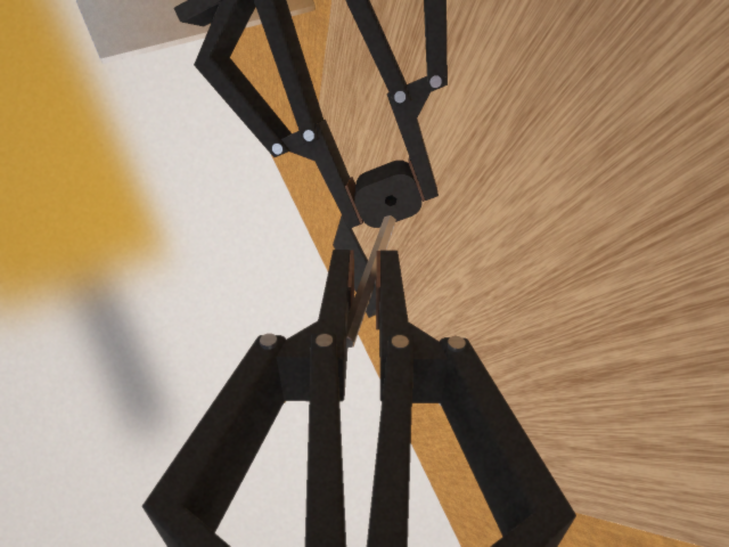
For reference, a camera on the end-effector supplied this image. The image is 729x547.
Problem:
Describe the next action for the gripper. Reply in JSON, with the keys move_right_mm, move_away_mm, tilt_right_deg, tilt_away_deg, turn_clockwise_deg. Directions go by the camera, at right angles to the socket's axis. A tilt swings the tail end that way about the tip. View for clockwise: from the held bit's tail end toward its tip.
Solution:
{"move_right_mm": 0.9, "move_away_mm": 1.2, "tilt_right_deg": 13, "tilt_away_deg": -4, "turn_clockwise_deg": 1}
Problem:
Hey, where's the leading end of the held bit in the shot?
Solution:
[389, 220]
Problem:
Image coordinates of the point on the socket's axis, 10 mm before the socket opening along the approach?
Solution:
[391, 211]
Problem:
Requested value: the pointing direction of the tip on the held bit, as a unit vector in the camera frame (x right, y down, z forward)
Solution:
[0.23, -0.62, 0.75]
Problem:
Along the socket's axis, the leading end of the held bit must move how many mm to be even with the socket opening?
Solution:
20 mm
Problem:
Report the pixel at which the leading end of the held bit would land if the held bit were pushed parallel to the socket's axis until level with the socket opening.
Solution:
[388, 198]
